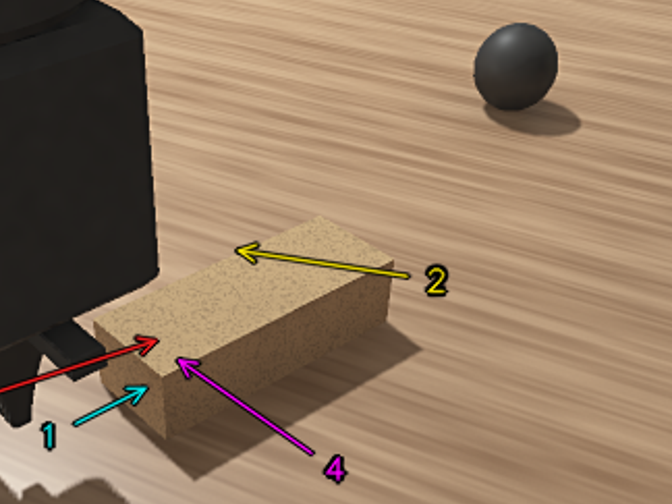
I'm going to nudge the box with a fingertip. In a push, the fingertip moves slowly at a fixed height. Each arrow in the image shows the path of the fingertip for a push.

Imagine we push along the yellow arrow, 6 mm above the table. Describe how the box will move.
It slides, and turns counterclockwise by about 30° (seen from above).
